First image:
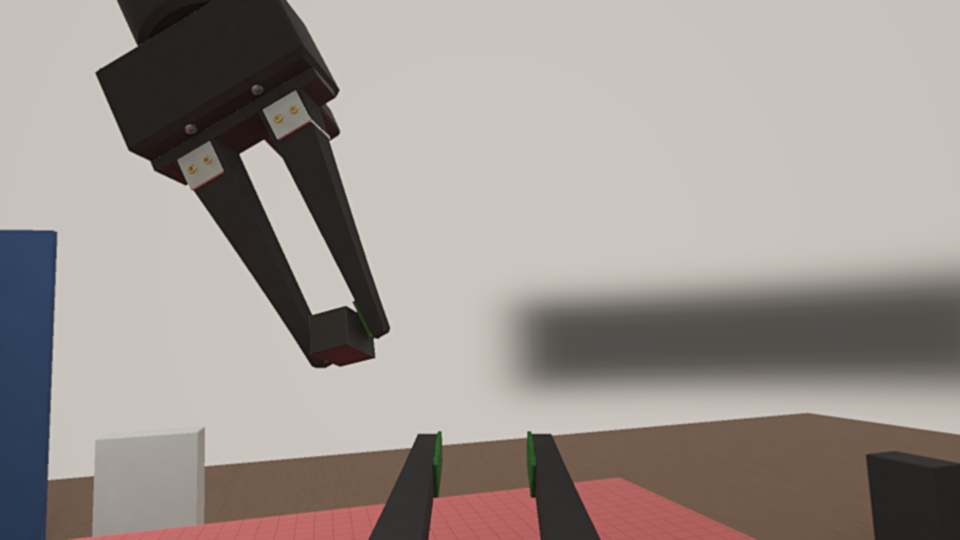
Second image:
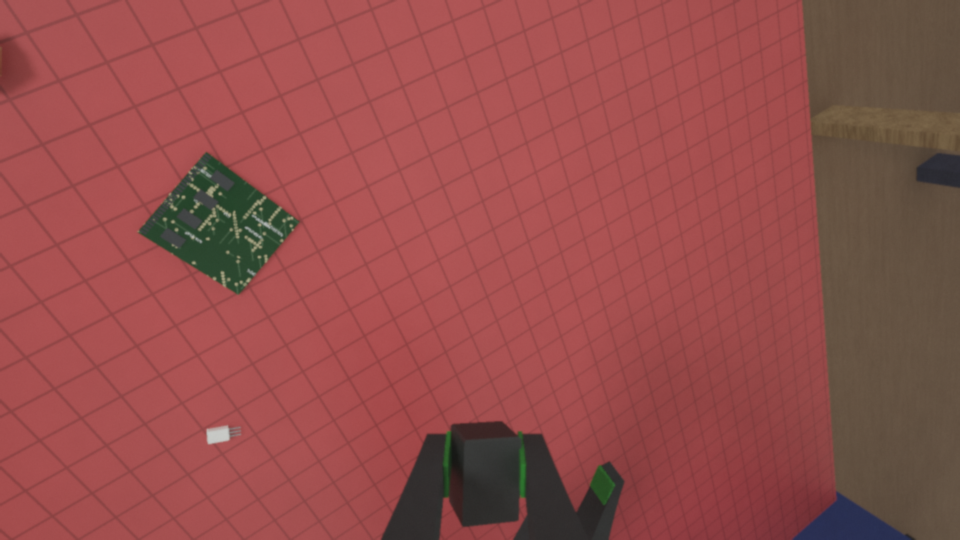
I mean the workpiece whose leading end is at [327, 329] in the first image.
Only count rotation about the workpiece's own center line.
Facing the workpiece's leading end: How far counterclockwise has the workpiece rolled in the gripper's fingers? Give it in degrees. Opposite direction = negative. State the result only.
-16.2
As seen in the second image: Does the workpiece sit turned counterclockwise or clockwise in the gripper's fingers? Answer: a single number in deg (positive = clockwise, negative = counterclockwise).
-16.2
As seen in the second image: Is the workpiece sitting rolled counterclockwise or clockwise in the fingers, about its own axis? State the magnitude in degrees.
16.2 degrees counterclockwise
